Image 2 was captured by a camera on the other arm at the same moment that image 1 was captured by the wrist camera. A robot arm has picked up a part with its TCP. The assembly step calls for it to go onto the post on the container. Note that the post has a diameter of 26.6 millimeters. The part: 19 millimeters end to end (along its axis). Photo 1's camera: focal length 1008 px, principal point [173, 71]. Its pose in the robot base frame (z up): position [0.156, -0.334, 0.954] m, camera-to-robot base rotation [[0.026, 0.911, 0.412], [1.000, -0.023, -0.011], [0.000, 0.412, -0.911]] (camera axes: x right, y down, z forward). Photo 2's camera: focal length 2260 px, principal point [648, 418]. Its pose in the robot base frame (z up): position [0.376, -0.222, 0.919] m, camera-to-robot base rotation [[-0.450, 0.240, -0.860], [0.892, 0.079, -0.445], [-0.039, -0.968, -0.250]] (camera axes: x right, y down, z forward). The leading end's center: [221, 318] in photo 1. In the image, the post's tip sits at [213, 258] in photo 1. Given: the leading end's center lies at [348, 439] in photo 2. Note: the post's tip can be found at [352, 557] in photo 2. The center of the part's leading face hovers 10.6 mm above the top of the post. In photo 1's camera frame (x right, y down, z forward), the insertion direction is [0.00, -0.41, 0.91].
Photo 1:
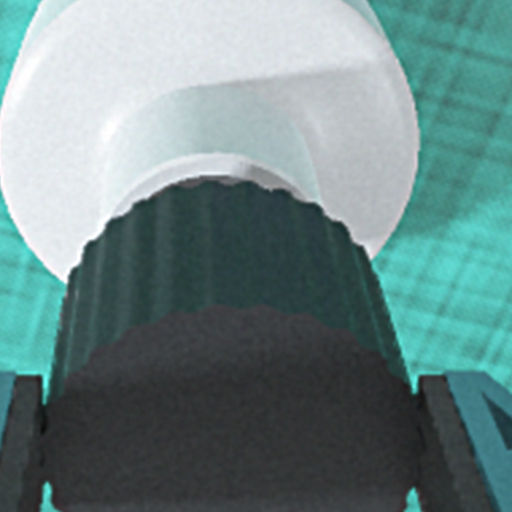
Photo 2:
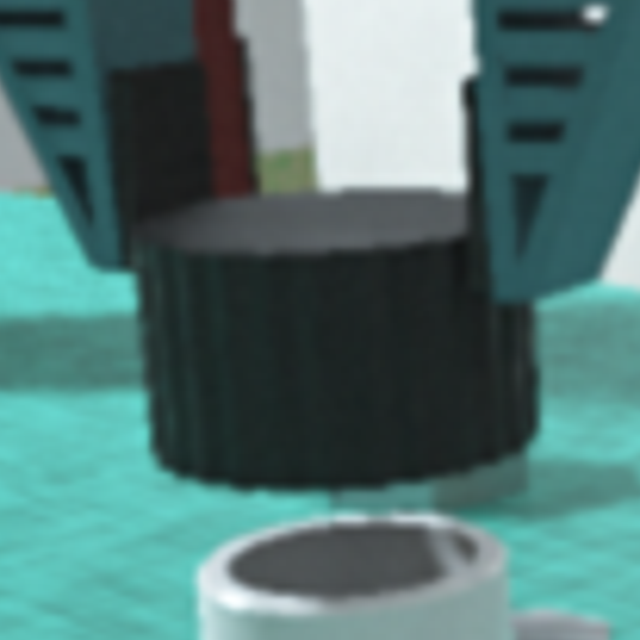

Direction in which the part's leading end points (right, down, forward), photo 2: [0.04, 0.97, 0.25]
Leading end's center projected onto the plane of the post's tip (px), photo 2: [357, 558]
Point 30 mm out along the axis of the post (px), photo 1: [226, 463]
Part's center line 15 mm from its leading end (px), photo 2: [335, 266]
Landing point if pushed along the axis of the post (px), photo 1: [217, 258]
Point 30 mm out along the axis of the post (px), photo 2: [327, 213]
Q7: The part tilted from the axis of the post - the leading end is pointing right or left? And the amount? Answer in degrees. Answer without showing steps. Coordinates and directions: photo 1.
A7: 0.0°
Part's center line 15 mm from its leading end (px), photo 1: [229, 425]
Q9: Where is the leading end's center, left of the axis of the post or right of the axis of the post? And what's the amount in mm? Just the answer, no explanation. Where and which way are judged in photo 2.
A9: Right, 0.4 mm
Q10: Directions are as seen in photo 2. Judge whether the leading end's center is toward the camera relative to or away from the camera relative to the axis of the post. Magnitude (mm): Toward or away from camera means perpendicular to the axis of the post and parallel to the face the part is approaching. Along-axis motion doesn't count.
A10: Toward, 0.3 mm
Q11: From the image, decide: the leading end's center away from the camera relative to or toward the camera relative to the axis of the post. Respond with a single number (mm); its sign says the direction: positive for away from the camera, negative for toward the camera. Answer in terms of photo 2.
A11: -0.3
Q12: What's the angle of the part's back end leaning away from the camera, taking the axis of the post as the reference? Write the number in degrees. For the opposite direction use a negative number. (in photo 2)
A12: 0.0
